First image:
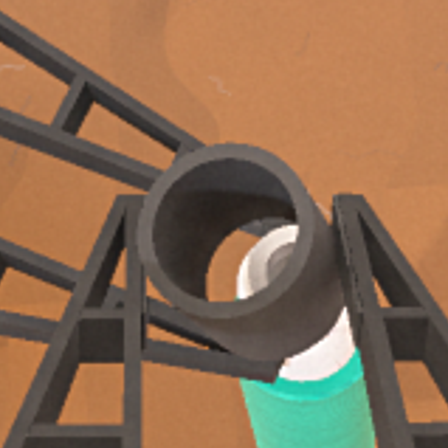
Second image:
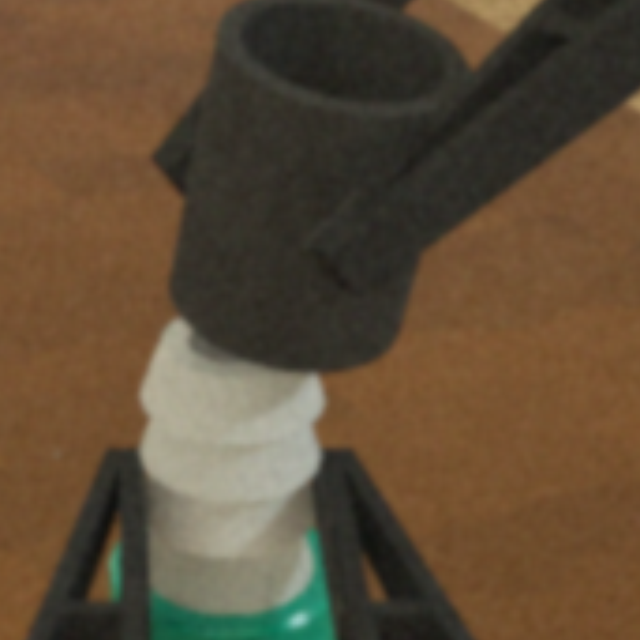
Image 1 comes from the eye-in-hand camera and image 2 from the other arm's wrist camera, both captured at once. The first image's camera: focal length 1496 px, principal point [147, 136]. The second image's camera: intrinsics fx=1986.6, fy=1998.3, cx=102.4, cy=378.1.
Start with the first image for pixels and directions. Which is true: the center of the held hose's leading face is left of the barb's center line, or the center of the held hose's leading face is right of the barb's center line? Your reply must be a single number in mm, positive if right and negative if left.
-3.8

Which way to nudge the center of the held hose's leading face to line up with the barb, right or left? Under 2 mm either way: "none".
Right

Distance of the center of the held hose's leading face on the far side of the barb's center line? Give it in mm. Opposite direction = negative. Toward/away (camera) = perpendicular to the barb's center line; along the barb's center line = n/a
-2.8

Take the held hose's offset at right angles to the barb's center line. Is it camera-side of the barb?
Yes.
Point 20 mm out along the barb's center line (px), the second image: [241, 144]
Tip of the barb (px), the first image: [297, 270]
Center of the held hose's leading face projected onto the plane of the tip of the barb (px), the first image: [272, 293]
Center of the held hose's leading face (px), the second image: [284, 304]

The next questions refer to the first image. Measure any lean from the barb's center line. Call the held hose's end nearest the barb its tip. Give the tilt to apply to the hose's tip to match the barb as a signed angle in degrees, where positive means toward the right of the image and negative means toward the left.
-10°
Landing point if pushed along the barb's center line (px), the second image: [281, 350]
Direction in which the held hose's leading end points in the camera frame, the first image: [0.29, 0.33, 0.90]
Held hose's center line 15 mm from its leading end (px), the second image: [317, 164]
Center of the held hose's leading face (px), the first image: [270, 281]

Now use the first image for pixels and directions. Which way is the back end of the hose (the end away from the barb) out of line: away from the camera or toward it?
Toward it

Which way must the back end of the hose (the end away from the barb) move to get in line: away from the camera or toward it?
Away from the camera
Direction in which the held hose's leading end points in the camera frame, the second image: [-0.14, 0.79, 0.59]
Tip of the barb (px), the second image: [234, 341]

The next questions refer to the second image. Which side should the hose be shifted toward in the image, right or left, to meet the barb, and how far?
Left, 4.5 mm

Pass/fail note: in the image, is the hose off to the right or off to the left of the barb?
Off to the right

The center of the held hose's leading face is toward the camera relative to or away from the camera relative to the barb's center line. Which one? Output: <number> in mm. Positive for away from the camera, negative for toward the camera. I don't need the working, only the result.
-1.5
